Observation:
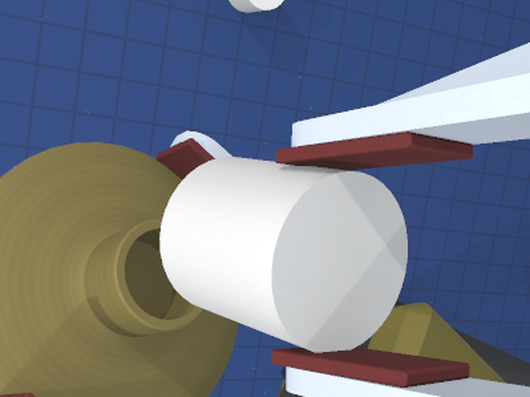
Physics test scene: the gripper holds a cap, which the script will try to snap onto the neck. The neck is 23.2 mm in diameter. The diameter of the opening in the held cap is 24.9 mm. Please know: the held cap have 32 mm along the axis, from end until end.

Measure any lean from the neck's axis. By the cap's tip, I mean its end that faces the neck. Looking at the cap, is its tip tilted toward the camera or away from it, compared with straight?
away

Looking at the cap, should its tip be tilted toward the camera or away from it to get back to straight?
toward

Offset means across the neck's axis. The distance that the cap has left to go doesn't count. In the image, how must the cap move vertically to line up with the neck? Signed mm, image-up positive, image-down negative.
-3.6 mm

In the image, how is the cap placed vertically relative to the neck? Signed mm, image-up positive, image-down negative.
+3.6 mm

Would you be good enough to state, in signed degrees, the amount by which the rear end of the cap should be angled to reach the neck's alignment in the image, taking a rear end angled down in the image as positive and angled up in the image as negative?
-19°

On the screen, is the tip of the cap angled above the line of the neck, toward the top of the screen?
Yes
